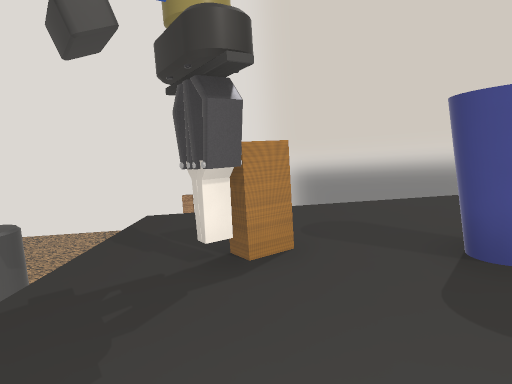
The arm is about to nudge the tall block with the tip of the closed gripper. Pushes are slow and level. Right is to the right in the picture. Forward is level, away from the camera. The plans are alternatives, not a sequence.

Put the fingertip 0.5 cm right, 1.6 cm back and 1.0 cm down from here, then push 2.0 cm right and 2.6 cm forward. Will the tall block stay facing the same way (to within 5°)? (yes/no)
yes

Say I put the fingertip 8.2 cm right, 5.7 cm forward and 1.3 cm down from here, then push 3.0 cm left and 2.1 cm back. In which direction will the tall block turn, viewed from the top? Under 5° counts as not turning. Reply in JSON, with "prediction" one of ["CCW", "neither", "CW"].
{"prediction": "neither"}
